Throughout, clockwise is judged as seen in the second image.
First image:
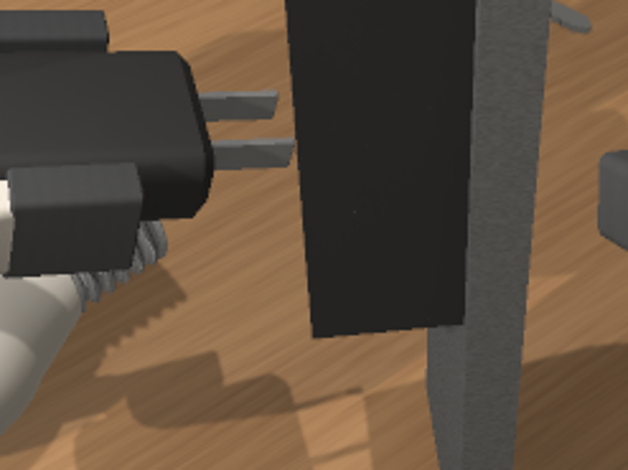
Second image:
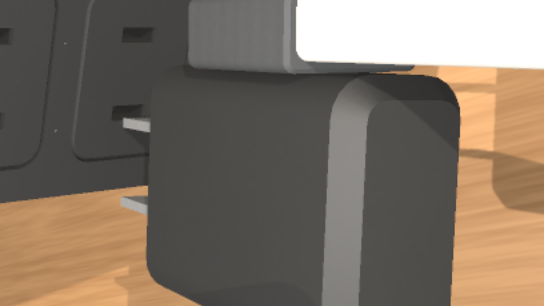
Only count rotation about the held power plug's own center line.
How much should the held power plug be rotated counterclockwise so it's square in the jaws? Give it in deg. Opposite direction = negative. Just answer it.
1.6
